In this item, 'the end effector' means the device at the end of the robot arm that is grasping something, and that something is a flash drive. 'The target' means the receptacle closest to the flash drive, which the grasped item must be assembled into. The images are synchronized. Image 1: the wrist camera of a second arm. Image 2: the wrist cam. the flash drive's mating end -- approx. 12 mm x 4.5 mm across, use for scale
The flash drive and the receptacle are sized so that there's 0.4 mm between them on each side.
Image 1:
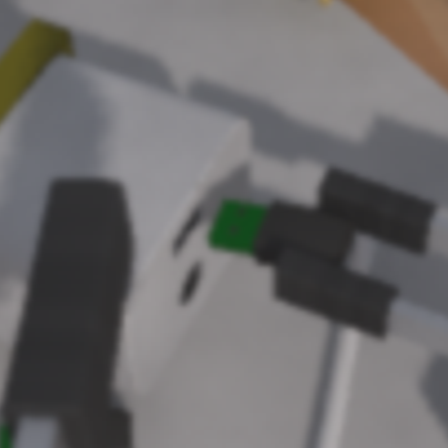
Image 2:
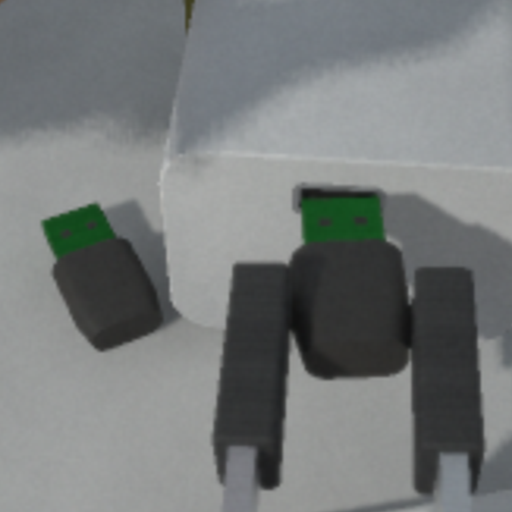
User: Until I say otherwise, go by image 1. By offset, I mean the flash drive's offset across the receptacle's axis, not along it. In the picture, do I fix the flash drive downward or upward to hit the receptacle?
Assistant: Fix it downward in the picture.
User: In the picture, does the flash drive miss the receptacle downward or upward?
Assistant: It misses upward in the picture.
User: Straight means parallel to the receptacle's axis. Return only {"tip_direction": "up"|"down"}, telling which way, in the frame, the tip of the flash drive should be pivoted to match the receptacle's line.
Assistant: {"tip_direction": "up"}
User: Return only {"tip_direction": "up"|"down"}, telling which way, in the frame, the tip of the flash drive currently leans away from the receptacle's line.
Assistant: {"tip_direction": "down"}
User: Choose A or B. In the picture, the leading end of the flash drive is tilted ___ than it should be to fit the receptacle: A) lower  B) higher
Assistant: A
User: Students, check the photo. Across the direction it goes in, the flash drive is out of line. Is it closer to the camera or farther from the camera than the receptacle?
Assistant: Closer
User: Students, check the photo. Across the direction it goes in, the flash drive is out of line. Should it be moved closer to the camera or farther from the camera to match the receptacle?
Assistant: Farther
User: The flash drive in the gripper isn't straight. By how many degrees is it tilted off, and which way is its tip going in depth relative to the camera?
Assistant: 5°, tip away from the camera
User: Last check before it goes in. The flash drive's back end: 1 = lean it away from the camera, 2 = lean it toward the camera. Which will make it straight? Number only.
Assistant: 1
